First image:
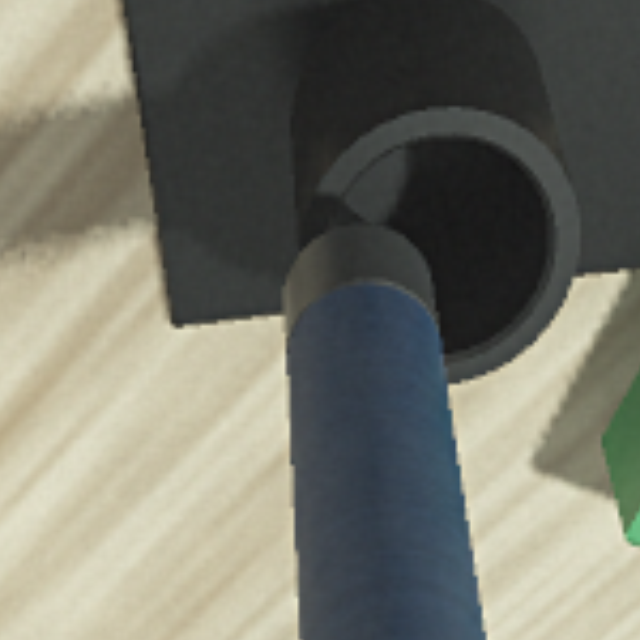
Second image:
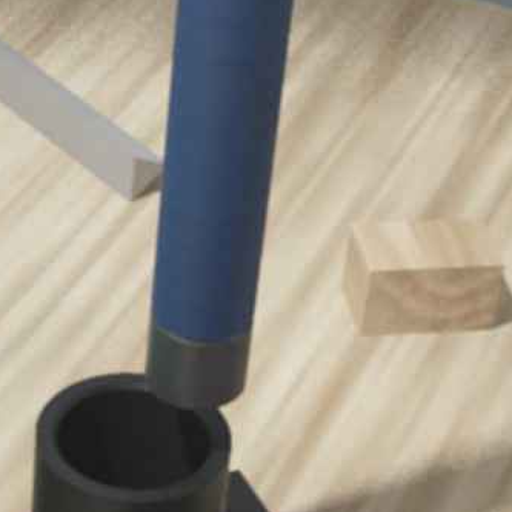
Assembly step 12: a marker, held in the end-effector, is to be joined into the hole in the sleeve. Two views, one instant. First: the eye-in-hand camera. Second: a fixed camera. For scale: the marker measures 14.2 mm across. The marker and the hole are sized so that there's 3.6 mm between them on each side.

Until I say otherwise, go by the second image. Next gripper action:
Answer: Move the marker 7.7 mm left and 3.3 mm toward the camera. Then slide it straight in.
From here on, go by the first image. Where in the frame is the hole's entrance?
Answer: (439, 254)
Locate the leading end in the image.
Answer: (357, 293)
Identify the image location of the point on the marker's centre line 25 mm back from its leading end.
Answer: (370, 427)
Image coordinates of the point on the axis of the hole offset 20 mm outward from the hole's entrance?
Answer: (455, 354)
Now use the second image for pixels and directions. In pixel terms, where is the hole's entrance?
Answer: (134, 434)
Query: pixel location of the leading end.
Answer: (194, 382)
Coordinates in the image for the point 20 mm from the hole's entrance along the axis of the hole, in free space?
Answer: (143, 320)
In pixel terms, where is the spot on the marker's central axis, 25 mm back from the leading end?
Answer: (210, 234)
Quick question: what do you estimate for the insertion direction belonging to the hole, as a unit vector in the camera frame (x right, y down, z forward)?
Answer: [-0.09, 0.81, 0.57]
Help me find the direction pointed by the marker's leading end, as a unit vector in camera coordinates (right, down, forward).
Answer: [-0.09, 0.81, 0.57]
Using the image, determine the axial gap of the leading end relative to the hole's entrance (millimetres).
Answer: 7.6 mm
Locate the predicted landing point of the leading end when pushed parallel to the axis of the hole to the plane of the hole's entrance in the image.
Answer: (190, 424)
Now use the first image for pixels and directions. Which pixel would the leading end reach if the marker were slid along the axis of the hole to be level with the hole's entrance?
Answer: (353, 257)
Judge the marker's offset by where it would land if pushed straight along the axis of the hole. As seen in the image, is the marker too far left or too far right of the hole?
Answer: Too far left
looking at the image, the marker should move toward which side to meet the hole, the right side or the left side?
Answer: the right side
